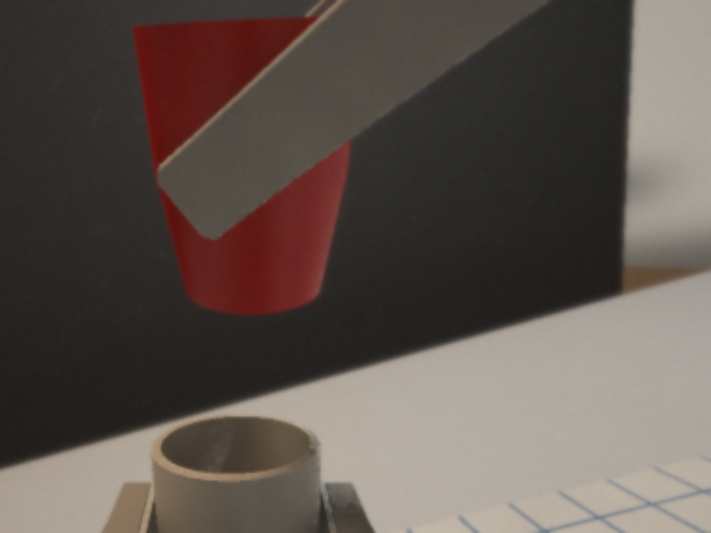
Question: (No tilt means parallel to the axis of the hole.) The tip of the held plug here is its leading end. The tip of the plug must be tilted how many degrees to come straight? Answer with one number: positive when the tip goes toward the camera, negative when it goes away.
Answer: +16°
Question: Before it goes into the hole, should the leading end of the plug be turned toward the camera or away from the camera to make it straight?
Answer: toward
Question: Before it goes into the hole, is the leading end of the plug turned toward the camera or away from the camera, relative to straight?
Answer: away
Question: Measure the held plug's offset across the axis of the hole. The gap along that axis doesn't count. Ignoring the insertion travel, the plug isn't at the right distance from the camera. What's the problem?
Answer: It's too close to the camera.
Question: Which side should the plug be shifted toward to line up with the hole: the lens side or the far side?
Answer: the far side
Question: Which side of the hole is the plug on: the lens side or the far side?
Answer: the lens side
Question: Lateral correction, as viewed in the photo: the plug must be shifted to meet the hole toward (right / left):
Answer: Left
